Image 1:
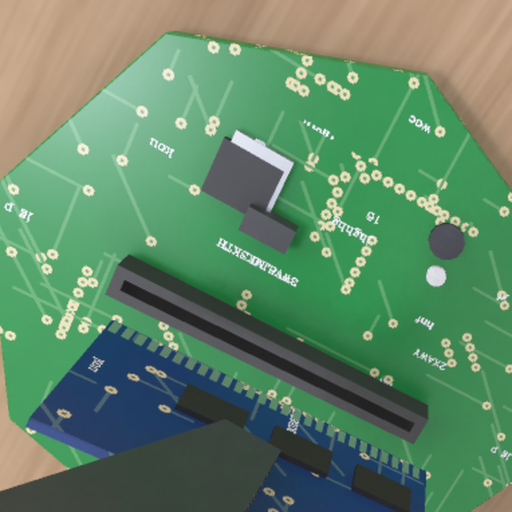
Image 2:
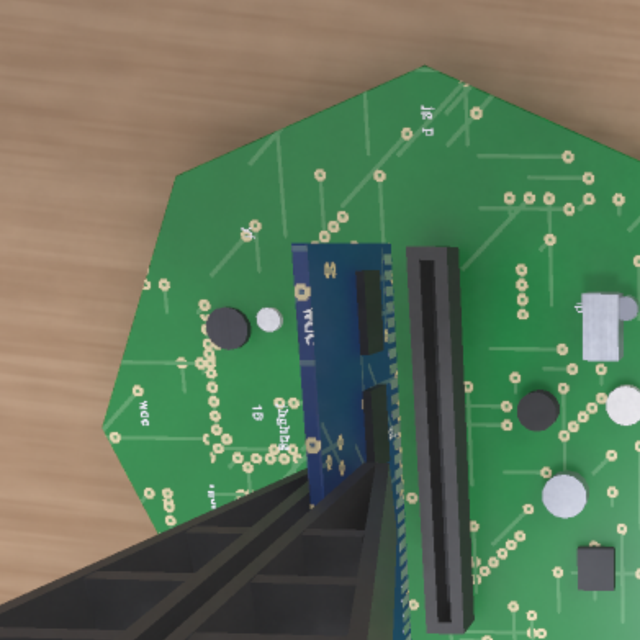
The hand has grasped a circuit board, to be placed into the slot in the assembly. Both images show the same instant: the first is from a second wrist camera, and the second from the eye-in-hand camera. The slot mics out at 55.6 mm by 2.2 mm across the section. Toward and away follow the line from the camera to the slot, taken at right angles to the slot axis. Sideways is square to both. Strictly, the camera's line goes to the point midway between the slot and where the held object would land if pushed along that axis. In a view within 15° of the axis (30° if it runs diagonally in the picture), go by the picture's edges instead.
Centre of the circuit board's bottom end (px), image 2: [396, 451]
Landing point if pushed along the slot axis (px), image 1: [290, 364]
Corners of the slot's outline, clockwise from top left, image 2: [419, 261], [434, 261], [451, 621], [437, 621]
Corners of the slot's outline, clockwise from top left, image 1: [125, 280], [413, 422], [408, 432], [121, 291]
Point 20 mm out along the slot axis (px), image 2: [395, 474]
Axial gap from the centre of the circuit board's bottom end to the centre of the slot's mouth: 17.5 mm
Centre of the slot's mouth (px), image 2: [436, 448]
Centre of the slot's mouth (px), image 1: [275, 360]
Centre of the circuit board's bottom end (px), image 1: [277, 403]
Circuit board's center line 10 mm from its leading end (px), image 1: [266, 431]
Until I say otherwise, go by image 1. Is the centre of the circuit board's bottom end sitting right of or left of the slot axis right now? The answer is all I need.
Right
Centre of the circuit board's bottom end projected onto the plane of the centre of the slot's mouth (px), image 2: [431, 431]
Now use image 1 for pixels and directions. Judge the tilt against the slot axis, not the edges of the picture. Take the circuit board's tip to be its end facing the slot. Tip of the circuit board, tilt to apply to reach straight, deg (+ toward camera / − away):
-3.0°
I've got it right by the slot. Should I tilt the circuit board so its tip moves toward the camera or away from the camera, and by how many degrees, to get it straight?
Tip away from the camera, 3.0°
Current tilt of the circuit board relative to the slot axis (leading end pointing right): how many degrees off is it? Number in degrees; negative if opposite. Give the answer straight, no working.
0.4
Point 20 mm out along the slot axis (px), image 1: [258, 405]
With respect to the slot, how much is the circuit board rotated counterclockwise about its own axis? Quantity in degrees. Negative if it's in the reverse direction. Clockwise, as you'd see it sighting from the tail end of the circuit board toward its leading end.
-0.3
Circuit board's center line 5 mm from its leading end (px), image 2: [386, 458]
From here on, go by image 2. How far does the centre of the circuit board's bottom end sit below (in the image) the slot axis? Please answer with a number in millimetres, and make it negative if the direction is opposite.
-2.5
